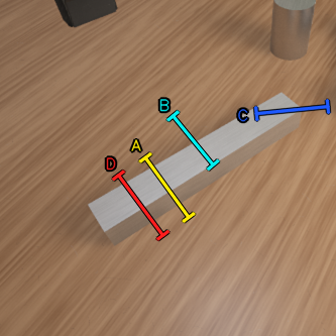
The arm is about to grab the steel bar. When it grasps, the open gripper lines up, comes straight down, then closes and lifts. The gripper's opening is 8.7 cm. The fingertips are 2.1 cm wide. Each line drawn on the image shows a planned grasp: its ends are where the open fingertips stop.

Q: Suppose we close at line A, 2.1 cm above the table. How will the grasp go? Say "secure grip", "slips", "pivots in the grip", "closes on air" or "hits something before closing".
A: pivots in the grip
